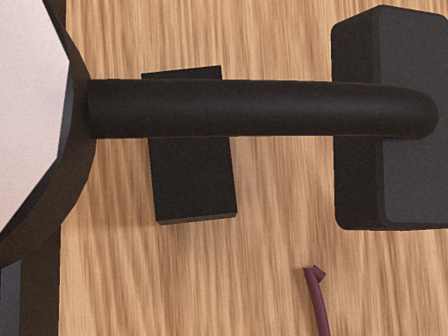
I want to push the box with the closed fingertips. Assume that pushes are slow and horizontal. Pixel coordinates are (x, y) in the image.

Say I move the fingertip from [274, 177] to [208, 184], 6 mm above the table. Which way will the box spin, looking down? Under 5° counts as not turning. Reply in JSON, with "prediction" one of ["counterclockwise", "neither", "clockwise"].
{"prediction": "clockwise"}
